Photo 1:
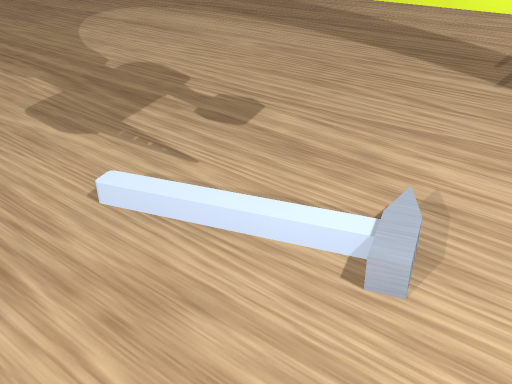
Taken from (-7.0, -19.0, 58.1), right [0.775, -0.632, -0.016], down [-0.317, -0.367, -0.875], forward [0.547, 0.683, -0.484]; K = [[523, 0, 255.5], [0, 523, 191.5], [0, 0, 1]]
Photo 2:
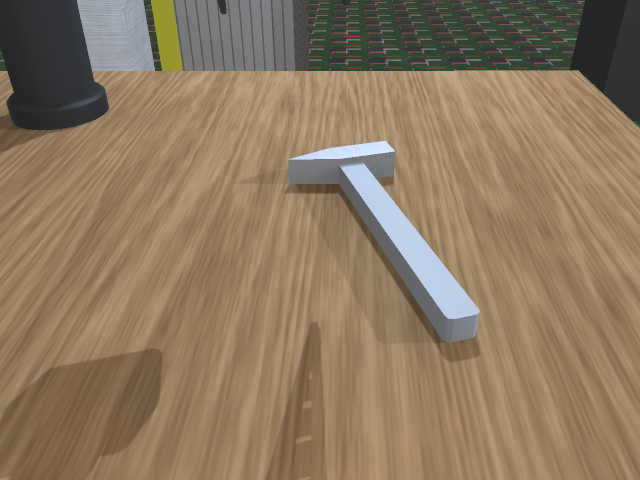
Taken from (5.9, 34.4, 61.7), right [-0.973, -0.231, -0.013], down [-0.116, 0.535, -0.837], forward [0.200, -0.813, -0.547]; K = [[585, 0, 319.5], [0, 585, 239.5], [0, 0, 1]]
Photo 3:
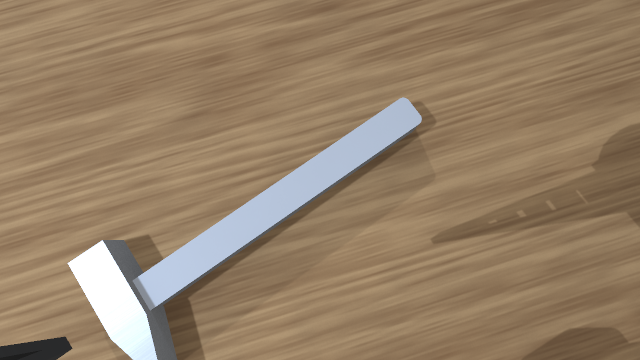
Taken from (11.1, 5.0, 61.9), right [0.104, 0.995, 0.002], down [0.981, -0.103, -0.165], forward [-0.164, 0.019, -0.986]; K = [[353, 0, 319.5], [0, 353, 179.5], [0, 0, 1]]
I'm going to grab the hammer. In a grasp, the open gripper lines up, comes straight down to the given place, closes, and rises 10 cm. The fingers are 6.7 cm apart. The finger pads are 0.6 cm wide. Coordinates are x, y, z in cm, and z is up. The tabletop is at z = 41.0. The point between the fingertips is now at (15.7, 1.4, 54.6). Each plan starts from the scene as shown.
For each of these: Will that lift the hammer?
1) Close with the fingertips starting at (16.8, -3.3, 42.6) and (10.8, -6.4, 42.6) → No.
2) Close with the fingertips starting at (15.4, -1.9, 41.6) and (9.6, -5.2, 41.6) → Yes.
